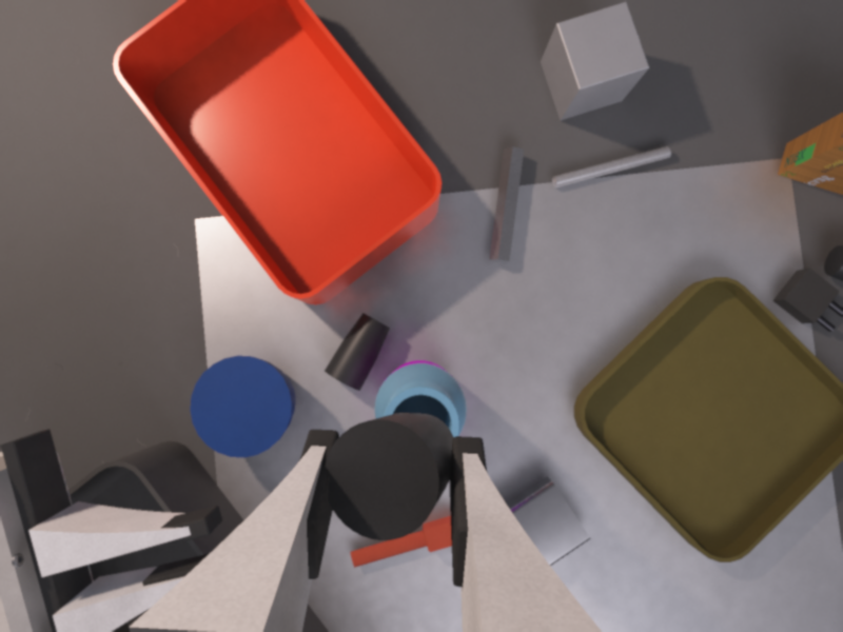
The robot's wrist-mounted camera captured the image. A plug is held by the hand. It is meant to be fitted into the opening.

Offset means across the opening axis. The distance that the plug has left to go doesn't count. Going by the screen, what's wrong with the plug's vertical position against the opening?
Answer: It's high
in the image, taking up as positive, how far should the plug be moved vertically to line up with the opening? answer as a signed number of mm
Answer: -2.8 mm
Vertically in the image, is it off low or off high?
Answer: High
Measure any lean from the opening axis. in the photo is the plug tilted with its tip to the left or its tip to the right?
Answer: right
